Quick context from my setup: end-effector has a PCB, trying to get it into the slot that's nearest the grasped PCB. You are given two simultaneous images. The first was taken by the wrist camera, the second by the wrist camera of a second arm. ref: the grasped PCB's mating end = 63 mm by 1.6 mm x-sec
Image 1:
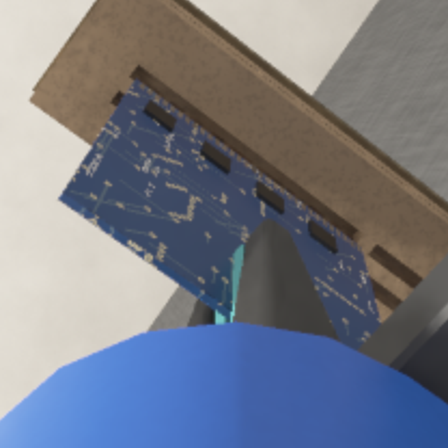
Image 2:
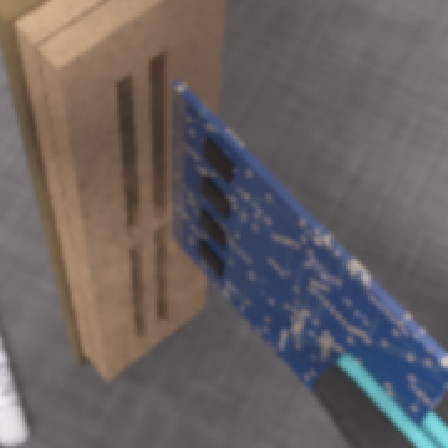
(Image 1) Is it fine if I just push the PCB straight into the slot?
Yes. It's lined up and straight, so push it straight in.

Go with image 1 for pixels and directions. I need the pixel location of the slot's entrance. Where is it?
(250, 157)

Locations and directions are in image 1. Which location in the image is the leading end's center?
(249, 167)

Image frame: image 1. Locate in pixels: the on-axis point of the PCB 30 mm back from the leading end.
(247, 219)

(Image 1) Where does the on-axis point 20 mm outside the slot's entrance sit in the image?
(248, 188)

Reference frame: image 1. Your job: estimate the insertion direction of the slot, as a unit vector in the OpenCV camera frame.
[0.02, -0.31, 0.95]

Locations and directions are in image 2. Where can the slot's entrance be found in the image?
(159, 147)

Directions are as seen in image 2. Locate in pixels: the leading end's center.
(174, 168)

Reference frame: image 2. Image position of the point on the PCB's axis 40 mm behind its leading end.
(308, 311)

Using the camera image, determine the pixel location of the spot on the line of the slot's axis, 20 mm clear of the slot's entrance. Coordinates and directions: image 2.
(223, 216)

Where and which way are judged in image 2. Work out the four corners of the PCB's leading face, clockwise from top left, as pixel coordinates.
(171, 86), (178, 81), (177, 231), (171, 235)

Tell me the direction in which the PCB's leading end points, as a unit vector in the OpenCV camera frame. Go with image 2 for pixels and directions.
[-0.64, -0.70, 0.32]

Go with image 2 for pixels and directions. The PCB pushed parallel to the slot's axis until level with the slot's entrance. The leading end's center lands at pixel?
(157, 149)

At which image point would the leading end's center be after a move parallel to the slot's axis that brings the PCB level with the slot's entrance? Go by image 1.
(250, 160)

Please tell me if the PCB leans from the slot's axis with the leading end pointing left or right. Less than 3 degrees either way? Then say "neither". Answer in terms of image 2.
neither

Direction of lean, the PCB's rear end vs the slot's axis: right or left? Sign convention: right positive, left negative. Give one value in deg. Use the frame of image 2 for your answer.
0
